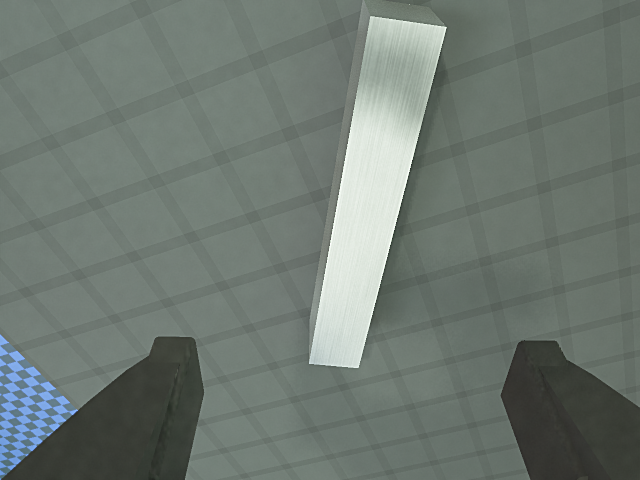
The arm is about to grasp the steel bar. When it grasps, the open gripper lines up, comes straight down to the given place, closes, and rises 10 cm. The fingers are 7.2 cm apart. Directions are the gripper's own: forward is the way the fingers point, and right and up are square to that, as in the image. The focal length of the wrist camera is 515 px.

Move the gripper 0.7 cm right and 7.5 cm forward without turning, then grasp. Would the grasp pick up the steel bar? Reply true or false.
false

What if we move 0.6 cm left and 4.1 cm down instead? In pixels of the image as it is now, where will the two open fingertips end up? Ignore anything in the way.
[196, 466] and [454, 468]

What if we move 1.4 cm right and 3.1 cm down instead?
[265, 444] and [533, 446]
